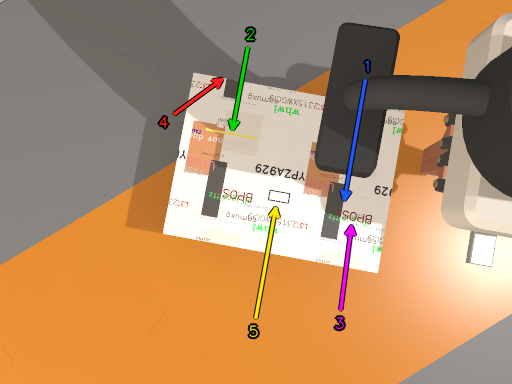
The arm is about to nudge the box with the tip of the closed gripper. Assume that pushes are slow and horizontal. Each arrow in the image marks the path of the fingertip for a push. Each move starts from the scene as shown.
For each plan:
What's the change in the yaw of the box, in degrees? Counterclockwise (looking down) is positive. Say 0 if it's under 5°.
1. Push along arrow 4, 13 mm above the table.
-18
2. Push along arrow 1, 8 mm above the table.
-44
